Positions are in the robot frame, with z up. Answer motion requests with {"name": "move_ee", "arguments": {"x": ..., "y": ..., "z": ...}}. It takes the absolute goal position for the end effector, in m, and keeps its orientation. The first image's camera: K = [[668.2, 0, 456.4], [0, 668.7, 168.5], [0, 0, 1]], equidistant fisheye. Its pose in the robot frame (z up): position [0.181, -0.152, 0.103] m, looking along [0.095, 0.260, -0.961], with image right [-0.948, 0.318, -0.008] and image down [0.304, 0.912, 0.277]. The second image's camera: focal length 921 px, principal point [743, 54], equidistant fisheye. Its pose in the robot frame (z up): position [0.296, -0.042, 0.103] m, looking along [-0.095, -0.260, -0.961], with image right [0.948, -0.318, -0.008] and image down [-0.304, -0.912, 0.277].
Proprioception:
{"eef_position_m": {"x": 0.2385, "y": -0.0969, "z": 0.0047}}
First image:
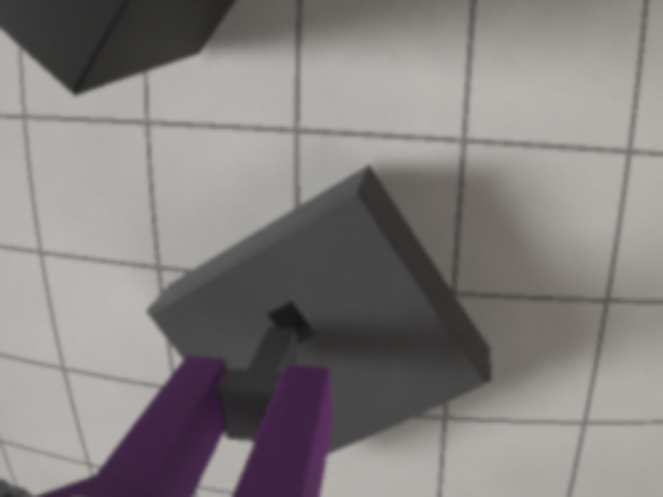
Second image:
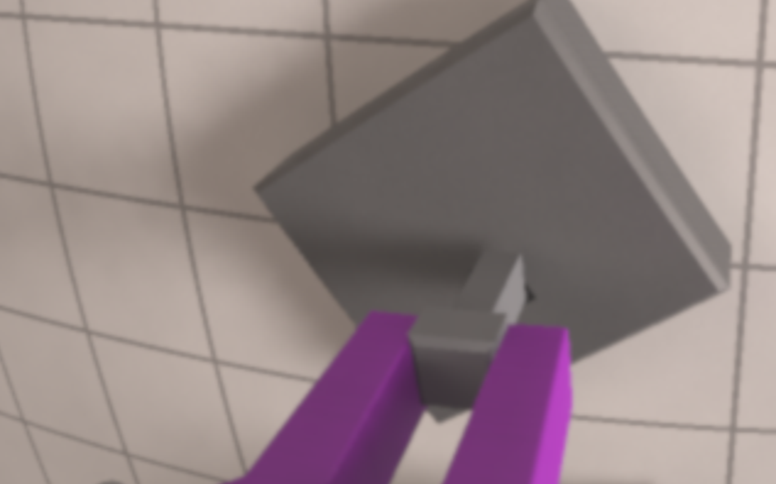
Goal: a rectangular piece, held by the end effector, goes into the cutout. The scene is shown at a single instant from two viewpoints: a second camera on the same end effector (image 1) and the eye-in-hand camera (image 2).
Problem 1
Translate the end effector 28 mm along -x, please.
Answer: {"name": "move_ee", "arguments": {"x": 0.2105, "y": -0.0969, "z": 0.0047}}
